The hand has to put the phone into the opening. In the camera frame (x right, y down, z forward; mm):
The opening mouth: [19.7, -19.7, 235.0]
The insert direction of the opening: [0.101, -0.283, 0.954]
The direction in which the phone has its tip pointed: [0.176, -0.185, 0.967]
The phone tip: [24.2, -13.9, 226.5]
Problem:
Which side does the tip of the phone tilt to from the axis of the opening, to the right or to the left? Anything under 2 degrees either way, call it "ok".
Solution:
right
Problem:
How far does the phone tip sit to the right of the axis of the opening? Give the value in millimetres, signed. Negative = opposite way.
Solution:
6
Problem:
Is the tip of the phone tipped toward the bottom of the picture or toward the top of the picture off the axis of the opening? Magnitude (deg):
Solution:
down, 6 degrees
